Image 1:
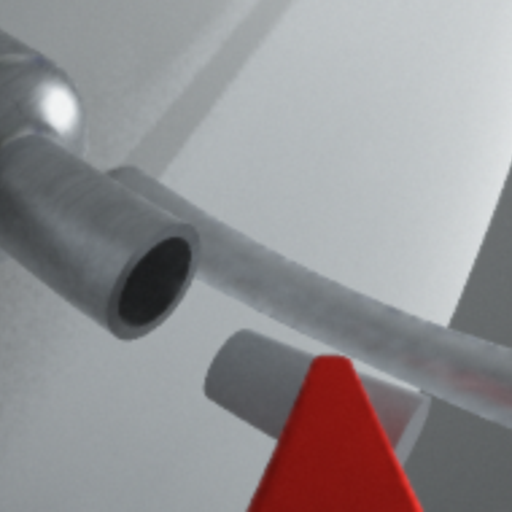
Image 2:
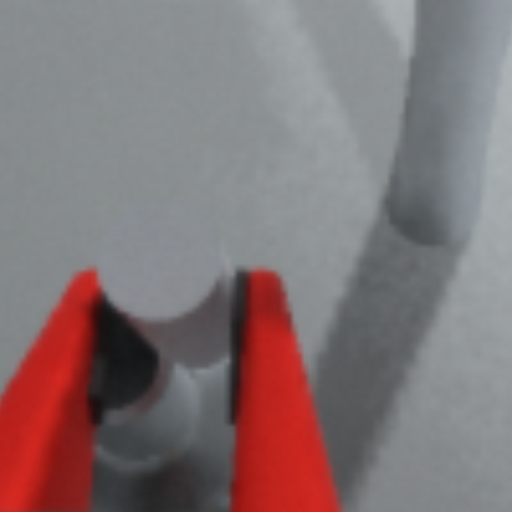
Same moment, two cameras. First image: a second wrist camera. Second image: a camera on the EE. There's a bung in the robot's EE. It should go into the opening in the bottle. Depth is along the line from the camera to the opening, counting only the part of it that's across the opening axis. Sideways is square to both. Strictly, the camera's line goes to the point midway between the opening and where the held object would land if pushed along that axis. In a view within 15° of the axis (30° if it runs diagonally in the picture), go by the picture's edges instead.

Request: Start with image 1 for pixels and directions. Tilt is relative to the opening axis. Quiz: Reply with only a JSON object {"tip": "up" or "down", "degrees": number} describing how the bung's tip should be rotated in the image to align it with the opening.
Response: {"tip": "up", "degrees": 2.3}

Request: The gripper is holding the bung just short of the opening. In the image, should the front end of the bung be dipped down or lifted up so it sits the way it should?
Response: up

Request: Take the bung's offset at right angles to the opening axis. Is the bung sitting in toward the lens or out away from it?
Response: out

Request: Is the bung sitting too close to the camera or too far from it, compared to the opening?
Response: Too far
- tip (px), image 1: (230, 364)
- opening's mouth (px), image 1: (156, 283)
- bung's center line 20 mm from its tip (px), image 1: (374, 431)
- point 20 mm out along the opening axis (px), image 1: (301, 365)
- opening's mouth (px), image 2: (107, 360)
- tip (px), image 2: (197, 324)
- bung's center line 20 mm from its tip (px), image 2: (166, 271)
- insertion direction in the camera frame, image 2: [0.03, 0.32, 0.95]
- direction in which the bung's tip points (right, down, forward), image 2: [0.09, 0.33, 0.94]
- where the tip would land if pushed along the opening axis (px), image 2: (205, 343)
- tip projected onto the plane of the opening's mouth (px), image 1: (174, 330)
